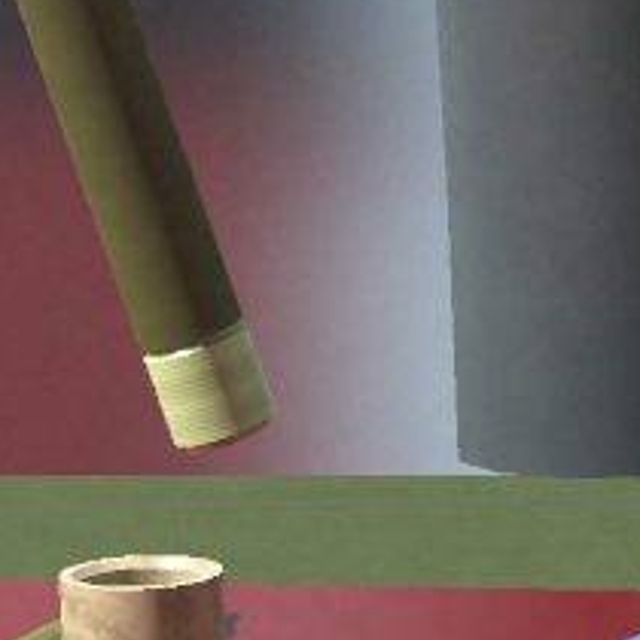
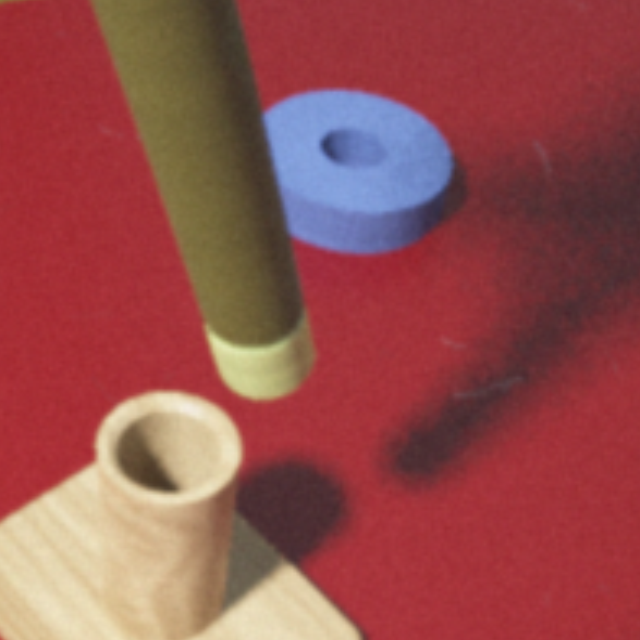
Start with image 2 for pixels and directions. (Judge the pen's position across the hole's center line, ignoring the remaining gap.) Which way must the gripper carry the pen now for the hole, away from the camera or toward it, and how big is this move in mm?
Toward the camera, 1.8 mm.
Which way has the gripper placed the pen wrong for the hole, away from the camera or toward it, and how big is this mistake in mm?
Away from the camera, 1.8 mm.
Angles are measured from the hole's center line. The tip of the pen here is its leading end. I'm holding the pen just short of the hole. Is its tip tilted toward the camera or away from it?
Away from the camera.
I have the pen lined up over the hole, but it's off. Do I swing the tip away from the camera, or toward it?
Toward the camera.
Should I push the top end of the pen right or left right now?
Right
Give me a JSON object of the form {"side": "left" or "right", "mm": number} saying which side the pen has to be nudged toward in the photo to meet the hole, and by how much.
{"side": "left", "mm": 10.5}
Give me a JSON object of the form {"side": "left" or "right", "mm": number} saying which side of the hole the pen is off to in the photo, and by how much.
{"side": "right", "mm": 10.5}
